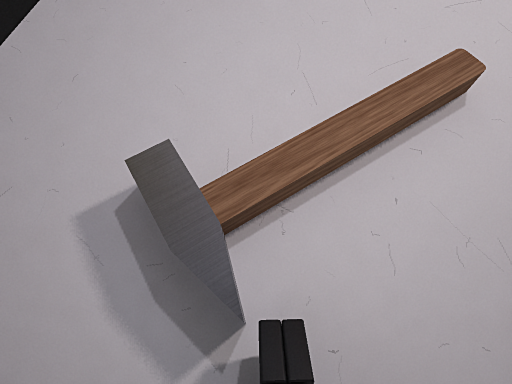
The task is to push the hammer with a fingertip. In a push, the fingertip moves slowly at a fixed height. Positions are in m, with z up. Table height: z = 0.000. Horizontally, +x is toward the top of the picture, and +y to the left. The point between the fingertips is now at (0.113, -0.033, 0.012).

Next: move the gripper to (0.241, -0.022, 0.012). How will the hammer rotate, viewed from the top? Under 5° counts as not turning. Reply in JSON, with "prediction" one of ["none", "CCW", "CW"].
{"prediction": "CCW"}
